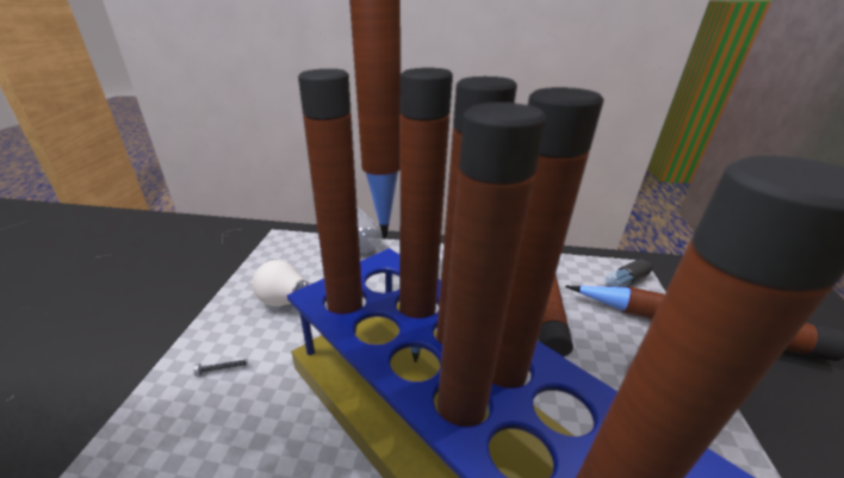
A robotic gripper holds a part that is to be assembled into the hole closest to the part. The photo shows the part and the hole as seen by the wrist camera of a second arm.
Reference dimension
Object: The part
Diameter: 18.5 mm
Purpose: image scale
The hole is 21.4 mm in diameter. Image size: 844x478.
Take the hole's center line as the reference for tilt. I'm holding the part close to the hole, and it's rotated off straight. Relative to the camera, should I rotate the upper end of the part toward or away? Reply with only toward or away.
away
